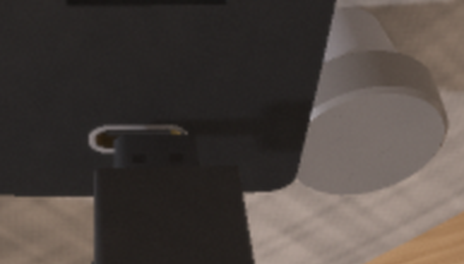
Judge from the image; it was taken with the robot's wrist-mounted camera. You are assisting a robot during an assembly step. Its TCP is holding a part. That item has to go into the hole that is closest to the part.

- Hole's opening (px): (138, 138)
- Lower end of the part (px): (155, 140)
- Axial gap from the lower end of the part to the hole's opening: 1.7 mm
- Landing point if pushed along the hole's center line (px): (154, 128)
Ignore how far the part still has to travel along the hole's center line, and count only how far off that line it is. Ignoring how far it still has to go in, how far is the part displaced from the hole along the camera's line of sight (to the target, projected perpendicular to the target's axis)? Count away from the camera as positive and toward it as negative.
-1.6 mm
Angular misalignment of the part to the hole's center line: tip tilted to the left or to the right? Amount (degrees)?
0.0°
